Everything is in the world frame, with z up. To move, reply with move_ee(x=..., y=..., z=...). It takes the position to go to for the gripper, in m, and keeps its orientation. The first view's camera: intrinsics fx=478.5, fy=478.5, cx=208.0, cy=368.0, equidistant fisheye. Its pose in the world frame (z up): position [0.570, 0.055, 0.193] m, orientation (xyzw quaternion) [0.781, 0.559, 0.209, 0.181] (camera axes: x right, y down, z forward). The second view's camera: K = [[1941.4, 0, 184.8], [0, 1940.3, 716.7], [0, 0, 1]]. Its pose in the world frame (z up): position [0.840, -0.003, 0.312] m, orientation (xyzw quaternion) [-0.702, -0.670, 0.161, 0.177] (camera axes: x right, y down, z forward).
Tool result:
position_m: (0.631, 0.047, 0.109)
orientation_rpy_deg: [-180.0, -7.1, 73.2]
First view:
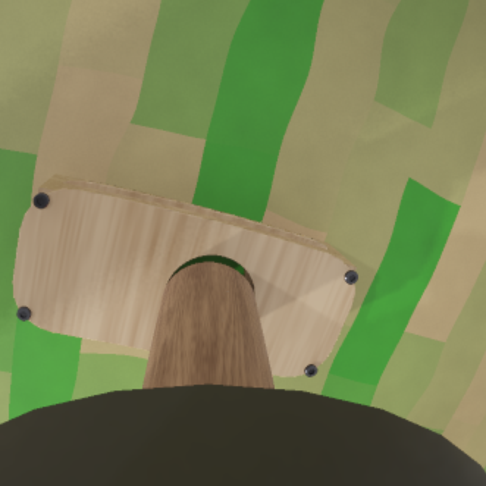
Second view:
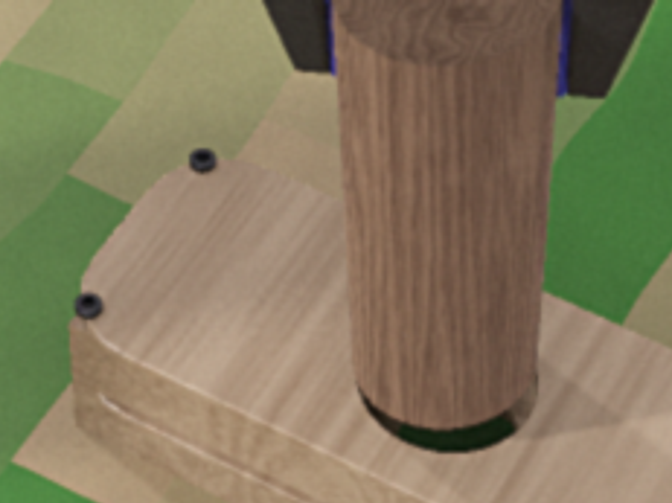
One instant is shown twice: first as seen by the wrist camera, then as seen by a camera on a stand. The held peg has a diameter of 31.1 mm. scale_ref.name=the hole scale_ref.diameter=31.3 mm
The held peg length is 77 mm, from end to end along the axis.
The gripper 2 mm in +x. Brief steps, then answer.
Now at (0.631, 0.047, 0.109)
Move by (0.002, 0.000, 0.000)
x: 0.631 + 0.002 = 0.633
y: 0.047 + 0.000 = 0.047
z: 0.109 + 0.000 = 0.109
Final answer: move_ee(x=0.633, y=0.047, z=0.109)
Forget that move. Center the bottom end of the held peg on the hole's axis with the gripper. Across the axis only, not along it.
move_ee(x=0.631, y=0.048, z=0.109)
